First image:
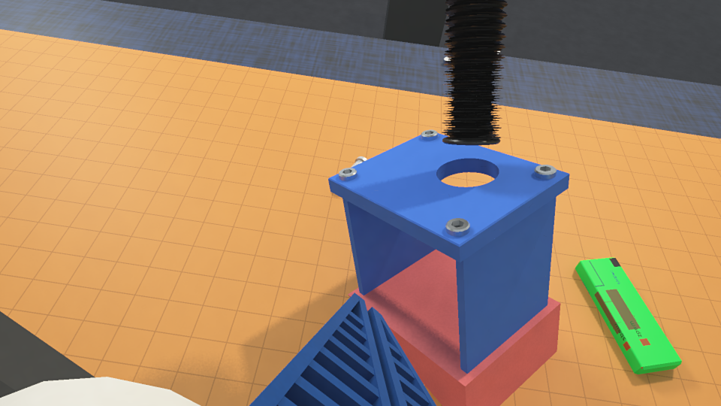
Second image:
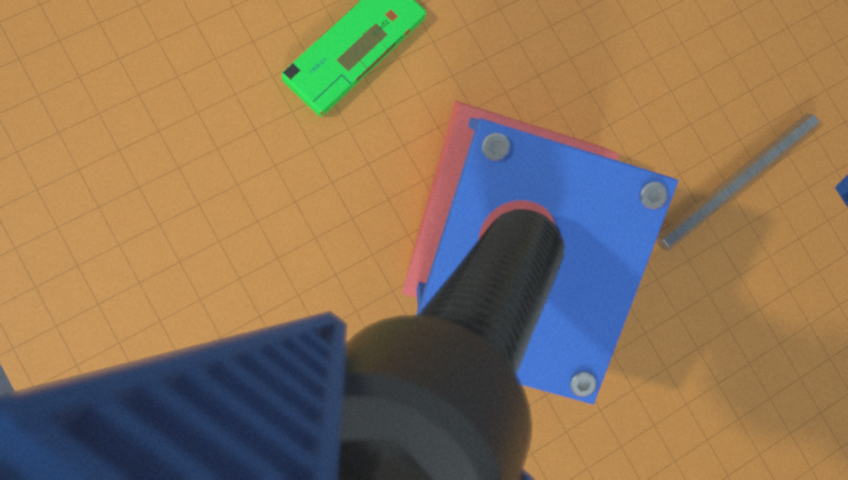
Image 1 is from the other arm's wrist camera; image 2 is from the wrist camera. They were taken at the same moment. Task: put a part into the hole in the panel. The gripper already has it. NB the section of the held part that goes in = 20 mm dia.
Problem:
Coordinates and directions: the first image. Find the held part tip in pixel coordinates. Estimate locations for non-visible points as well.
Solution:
(470, 142)
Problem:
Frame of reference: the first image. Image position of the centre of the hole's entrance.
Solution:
(467, 171)
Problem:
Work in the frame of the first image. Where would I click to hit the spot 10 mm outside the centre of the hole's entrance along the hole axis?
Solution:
(466, 145)
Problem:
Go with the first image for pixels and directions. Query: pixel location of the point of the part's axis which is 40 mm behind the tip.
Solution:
(475, 17)
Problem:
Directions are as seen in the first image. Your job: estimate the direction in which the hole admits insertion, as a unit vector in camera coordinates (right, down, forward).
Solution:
[0.14, 0.85, 0.50]
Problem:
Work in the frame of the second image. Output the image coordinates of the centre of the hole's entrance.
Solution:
(519, 241)
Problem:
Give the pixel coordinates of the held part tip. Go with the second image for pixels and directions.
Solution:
(524, 246)
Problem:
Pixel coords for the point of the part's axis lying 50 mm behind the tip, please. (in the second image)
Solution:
(476, 327)
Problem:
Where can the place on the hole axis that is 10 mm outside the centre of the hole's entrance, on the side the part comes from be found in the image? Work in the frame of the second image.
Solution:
(526, 250)
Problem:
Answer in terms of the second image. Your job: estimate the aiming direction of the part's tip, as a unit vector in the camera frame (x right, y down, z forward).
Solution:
[0.30, -0.29, 0.91]
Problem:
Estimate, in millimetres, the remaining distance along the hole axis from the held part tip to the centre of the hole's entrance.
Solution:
10.9 mm
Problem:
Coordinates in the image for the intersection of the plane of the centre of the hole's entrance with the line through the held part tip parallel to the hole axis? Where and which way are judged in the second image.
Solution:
(517, 236)
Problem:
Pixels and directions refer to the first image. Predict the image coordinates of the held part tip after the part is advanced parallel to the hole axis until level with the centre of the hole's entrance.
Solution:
(471, 171)
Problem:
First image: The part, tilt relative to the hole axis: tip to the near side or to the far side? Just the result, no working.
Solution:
Near side
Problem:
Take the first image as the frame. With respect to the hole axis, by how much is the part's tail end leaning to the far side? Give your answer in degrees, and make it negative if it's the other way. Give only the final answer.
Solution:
19
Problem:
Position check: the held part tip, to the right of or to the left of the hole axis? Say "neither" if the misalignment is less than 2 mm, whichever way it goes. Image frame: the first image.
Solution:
neither
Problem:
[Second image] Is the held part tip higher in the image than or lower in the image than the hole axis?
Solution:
Higher
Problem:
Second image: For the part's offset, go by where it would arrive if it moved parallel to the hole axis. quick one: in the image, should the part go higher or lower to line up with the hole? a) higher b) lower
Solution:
b
